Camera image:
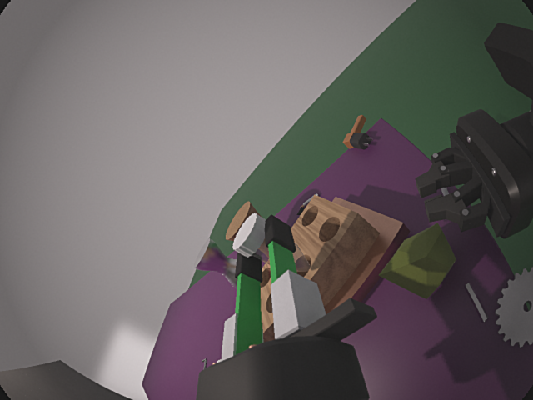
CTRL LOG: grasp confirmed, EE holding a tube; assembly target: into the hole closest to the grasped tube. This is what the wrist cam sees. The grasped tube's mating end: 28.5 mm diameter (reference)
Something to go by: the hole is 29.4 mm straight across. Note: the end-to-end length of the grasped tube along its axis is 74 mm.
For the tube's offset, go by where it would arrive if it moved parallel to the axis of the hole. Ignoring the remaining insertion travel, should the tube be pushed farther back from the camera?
Yes.

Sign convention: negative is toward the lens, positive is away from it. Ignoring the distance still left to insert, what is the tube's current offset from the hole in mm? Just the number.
-16.7

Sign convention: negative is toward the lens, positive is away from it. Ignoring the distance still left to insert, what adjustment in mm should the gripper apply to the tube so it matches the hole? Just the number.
16.7
